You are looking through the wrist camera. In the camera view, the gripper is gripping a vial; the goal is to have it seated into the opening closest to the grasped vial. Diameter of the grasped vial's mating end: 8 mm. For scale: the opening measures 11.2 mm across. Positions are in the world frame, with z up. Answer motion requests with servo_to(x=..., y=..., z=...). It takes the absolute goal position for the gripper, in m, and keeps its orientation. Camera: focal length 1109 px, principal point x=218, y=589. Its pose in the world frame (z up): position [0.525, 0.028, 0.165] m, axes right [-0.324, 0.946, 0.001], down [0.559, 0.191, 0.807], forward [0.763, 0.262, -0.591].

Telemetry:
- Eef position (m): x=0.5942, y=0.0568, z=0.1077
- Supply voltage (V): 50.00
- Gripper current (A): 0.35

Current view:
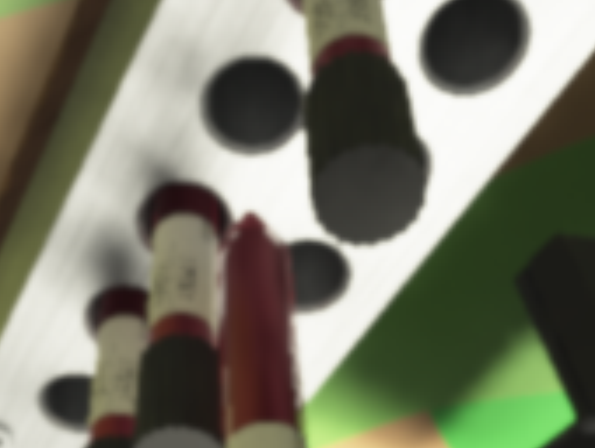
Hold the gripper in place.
servo_to(x=0.5942, y=0.0568, z=0.1077)
